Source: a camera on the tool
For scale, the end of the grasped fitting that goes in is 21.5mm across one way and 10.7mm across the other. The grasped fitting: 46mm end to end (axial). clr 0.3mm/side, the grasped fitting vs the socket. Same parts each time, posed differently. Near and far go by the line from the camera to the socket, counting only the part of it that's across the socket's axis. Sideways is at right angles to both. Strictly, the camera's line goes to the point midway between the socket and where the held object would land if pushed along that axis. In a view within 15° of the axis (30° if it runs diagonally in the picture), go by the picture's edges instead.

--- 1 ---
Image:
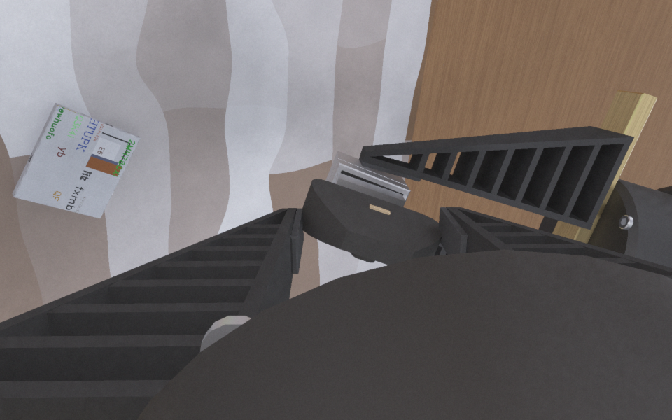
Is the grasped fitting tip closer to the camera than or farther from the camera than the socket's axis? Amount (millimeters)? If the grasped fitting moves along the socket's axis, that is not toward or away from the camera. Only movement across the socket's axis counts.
closer, 1.6 mm
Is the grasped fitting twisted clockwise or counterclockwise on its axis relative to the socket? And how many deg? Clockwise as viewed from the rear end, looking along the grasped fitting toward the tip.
counterclockwise, 2.3 deg
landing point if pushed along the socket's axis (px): (362, 193)
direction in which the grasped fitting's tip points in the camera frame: [-0.01, -0.29, 0.96]

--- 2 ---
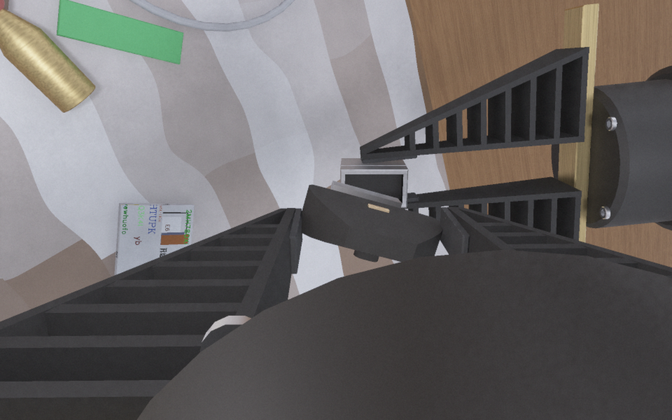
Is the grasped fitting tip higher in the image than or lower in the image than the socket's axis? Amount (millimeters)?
higher, 2.4 mm
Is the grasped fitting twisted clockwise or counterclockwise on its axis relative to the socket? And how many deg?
clockwise, 16.2 deg
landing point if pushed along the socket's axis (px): (358, 182)
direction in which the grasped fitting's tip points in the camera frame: [-0.05, -0.21, 0.98]

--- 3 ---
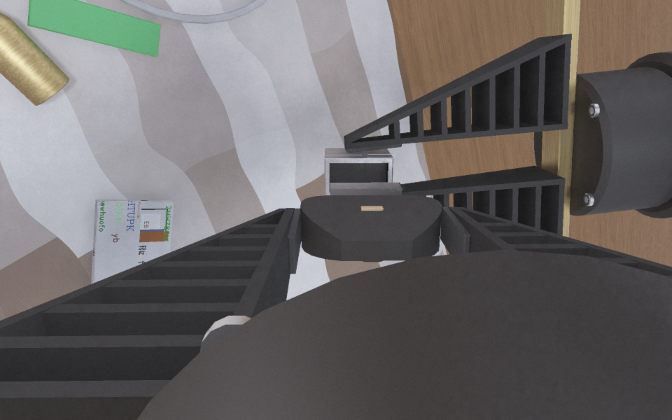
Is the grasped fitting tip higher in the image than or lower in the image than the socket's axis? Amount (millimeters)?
0.0 mm
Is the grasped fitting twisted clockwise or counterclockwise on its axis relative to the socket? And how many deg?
0.0 deg
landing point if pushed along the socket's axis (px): (358, 177)
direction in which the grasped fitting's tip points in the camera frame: [-0.01, -0.29, 0.96]

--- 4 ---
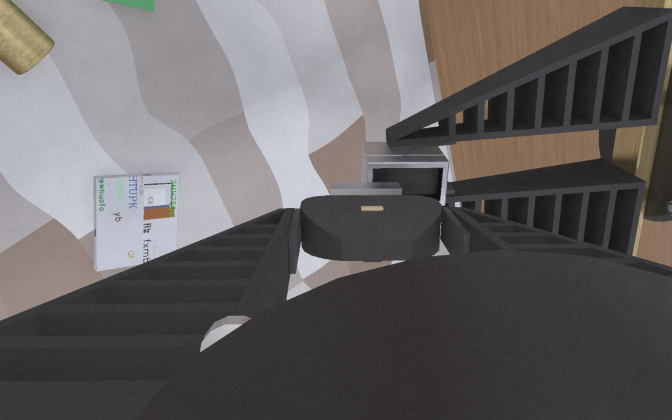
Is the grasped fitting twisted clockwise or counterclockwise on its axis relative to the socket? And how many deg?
0.0 deg
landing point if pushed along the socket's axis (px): (363, 197)
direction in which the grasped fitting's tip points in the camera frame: [-0.01, -0.29, 0.96]

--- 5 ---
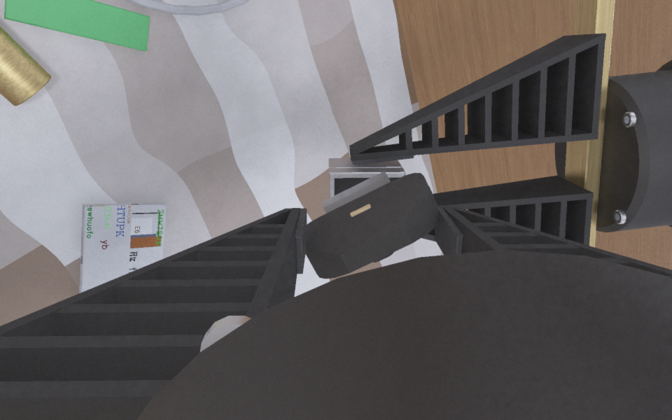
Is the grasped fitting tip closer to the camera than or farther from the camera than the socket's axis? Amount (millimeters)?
closer, 1.5 mm
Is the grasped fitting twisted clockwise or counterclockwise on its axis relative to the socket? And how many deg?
counterclockwise, 26.3 deg
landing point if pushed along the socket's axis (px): (358, 191)
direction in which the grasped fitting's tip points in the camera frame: [-0.03, -0.26, 0.96]

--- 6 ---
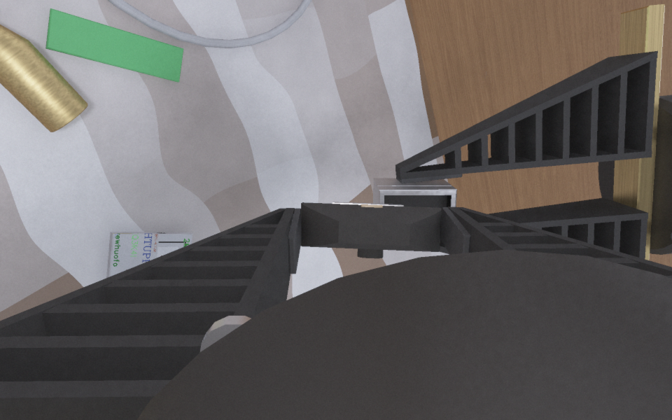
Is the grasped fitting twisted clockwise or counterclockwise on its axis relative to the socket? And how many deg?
clockwise, 2.3 deg
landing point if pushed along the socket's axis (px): (364, 215)
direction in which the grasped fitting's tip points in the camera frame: [0.02, -0.05, 1.00]

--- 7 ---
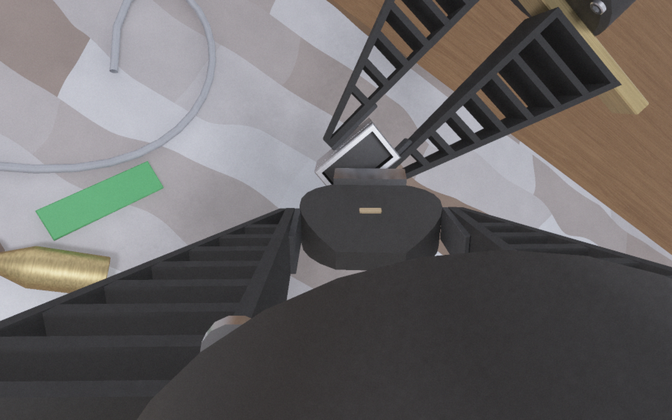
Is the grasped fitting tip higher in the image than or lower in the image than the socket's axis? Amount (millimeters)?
lower, 3.7 mm
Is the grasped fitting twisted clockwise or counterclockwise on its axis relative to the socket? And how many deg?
clockwise, 39.5 deg
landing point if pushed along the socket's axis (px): (367, 176)
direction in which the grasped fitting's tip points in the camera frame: [0.06, -0.44, 0.89]

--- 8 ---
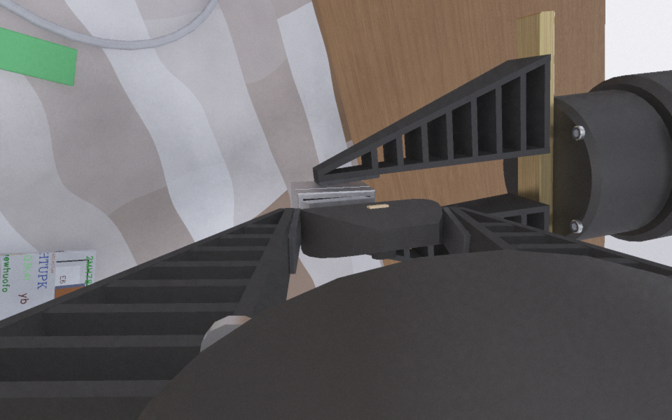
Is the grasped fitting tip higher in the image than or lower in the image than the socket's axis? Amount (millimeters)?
higher, 1.0 mm
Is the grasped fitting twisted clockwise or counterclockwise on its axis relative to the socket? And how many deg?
0.0 deg
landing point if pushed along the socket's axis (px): (329, 211)
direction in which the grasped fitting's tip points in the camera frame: [-0.40, -0.10, 0.91]
